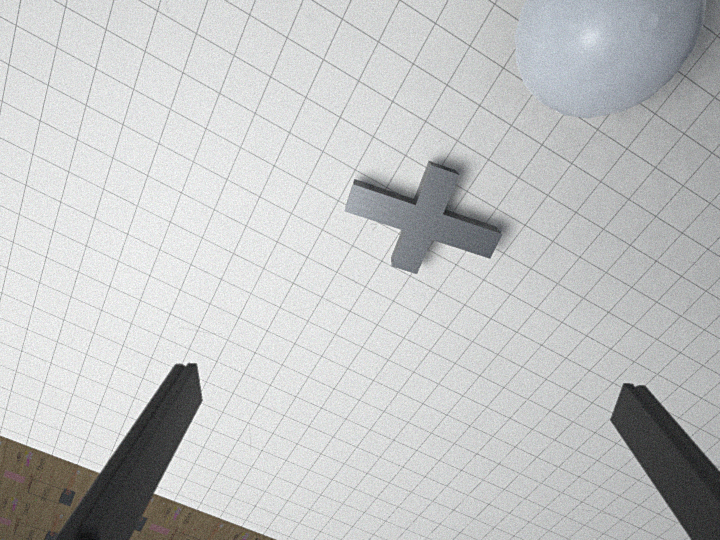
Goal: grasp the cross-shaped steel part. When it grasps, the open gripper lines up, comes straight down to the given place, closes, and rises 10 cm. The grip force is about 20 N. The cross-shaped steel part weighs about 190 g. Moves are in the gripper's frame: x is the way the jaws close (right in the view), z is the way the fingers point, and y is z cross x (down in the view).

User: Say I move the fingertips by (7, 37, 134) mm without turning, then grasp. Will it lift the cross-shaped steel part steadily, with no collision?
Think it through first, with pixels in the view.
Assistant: Open fingertips: (313, 276) and (482, 283)
Their height above the table: 20 mm
Way in: clear.
Between the pads: nothing. They close 7 mm short of it.
Answer: No.

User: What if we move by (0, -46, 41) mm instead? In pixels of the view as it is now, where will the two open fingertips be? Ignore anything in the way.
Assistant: (236, 139) and (585, 153)

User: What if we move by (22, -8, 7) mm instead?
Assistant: (302, 337) and (707, 355)

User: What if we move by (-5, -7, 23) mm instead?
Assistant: (212, 304) and (560, 319)

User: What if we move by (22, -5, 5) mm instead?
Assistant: (304, 351) and (709, 370)
